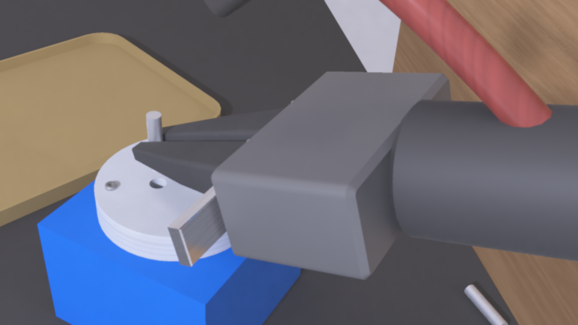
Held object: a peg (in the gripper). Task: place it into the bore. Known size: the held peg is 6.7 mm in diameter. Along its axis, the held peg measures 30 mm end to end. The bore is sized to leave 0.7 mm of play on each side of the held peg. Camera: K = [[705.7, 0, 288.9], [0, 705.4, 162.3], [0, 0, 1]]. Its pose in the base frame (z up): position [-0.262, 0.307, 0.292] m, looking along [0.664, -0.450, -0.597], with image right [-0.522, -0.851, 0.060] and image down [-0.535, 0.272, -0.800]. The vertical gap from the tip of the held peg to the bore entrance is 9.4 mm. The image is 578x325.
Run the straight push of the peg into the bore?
Yes. It's lined up and straight, so slide it straight in.

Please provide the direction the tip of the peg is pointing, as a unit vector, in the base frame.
[0.00, 0.00, -1.00]

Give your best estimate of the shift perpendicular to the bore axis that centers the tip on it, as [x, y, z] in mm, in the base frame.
[0.2, 0.1, 0.0]

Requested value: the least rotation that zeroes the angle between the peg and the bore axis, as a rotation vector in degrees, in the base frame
[0, 0, 0]

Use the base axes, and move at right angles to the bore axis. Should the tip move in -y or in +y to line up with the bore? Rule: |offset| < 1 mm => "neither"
neither
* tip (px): (157, 167)
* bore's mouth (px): (157, 183)
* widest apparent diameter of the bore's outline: 17 px
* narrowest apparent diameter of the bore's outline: 10 px
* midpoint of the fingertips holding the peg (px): (147, 143)
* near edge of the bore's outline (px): (158, 188)
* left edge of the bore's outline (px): (149, 183)
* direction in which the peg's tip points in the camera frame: [-0.06, 0.80, 0.60]
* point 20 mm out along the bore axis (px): (155, 149)
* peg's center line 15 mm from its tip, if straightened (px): (155, 141)
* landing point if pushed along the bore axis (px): (158, 183)
